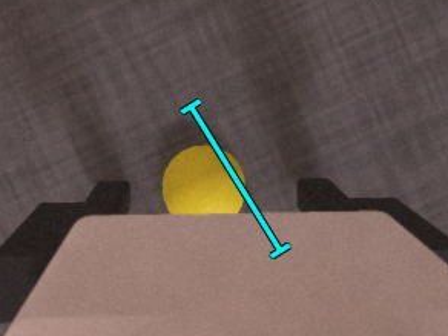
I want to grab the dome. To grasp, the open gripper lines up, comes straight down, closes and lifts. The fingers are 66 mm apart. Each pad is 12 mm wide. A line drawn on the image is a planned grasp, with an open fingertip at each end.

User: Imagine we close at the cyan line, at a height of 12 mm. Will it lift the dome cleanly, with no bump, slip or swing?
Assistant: No.
